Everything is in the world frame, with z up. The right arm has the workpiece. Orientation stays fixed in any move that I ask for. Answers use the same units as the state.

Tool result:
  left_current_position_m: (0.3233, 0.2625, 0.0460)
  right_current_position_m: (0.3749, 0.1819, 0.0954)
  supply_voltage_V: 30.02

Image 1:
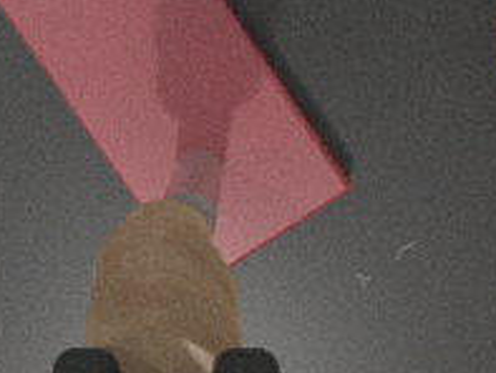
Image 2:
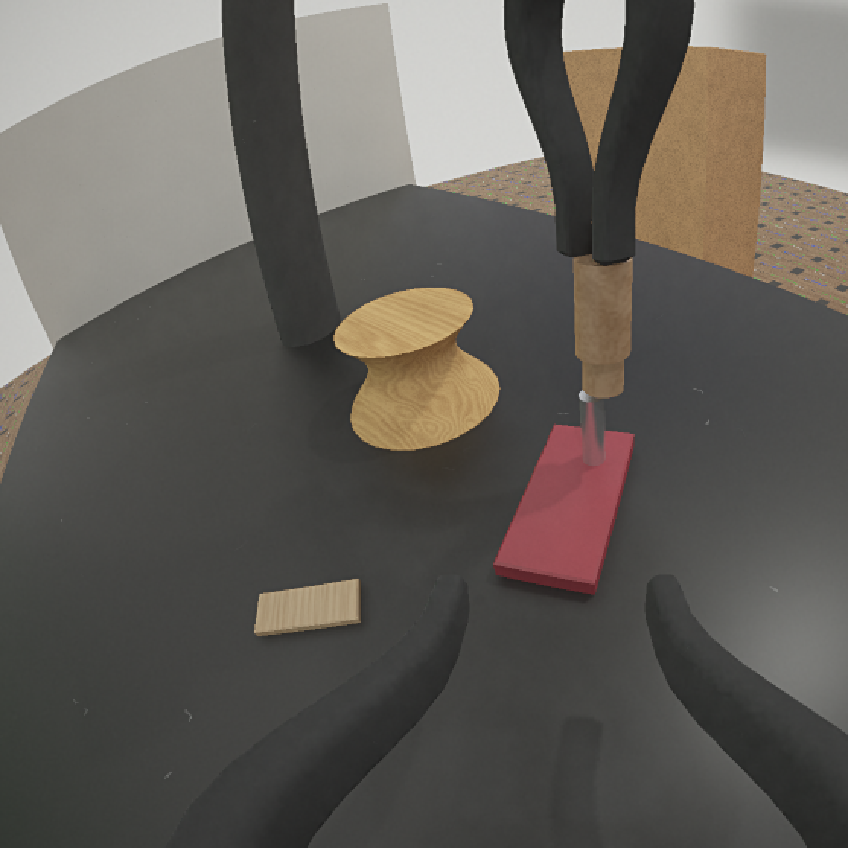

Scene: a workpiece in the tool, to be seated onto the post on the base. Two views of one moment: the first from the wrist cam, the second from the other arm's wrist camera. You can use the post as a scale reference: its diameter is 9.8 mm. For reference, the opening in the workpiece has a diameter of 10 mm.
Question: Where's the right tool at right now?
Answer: (0.3749, 0.1819, 0.0954)
